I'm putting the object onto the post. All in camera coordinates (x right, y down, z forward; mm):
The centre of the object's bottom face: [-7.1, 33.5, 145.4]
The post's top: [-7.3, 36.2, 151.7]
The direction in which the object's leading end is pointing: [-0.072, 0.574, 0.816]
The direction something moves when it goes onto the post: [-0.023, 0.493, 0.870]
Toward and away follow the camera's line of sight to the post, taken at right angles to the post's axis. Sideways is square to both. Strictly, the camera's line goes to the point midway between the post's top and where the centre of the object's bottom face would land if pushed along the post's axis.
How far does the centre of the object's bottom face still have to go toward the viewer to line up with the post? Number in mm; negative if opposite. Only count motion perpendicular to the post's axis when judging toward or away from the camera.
-0.7
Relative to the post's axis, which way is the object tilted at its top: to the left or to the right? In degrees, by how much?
3 deg right
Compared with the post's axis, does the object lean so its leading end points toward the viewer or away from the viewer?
toward
